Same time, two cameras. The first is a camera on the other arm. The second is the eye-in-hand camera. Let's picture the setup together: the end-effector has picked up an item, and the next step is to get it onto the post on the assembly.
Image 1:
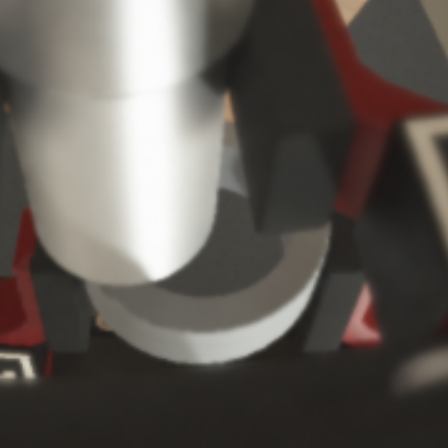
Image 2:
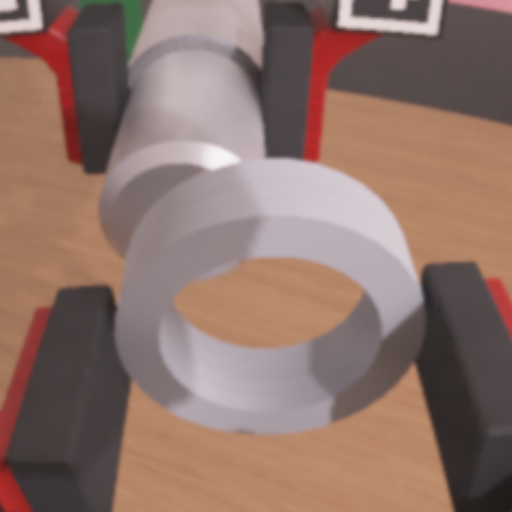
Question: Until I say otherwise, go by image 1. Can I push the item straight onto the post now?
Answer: Not yet. Shift the item 10.7 mm left and 4.4 mm closer to the camera. Then push it straight on.
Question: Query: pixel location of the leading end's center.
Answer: [203, 215]
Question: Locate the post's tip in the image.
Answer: [124, 214]
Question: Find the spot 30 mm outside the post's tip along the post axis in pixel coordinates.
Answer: [130, 313]
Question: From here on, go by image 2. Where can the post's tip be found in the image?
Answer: [182, 225]
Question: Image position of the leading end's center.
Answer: [267, 279]
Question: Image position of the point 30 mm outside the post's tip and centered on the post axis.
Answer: [166, 402]
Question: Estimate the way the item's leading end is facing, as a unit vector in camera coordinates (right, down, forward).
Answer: [0.00, -0.71, 0.70]
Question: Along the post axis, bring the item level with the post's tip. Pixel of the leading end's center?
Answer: [265, 246]
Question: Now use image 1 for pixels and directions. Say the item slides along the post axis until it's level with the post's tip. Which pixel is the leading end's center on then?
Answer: [206, 186]
